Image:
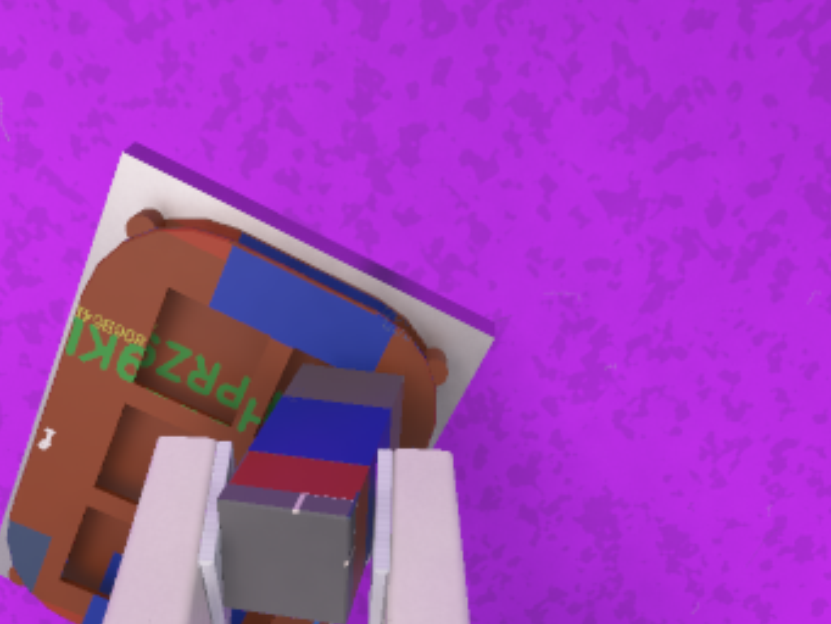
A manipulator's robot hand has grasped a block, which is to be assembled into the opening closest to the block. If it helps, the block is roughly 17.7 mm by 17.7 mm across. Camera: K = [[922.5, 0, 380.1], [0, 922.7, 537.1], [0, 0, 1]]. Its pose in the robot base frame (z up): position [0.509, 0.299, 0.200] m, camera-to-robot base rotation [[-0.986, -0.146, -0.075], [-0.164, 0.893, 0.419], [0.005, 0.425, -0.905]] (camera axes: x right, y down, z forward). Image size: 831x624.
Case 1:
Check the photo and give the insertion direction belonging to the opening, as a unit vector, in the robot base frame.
[-0.02, -0.07, -1.00]
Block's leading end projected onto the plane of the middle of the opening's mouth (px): [352, 411]
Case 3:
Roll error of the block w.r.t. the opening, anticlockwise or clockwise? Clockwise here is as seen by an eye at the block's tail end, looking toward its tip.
Anticlockwise
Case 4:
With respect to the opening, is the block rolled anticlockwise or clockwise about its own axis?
Anticlockwise
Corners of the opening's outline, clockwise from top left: [294, 347], [391, 393], [346, 479], [253, 437]
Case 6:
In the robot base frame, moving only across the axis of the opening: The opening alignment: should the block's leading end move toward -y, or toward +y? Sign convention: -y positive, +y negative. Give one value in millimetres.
-1.7
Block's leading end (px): [351, 415]
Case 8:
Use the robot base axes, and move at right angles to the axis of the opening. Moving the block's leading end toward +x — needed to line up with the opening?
Yes
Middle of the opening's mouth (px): [321, 415]
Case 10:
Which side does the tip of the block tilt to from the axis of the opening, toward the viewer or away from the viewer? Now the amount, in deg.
Toward, 4.9°
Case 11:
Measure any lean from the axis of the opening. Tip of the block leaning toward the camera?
Yes
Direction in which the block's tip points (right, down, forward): [0.17, -0.53, 0.83]
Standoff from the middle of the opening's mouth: 1.9 mm
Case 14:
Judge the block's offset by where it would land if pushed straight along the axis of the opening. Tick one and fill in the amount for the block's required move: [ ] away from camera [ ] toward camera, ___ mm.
Away from camera, 1.9 mm
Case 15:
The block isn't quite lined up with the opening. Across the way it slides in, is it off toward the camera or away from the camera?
toward
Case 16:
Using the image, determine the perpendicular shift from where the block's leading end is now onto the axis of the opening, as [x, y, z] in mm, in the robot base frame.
[5.4, 1.7, -0.2]
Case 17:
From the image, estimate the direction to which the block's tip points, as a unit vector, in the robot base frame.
[-0.15, -0.15, -0.98]
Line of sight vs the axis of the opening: 22.2°
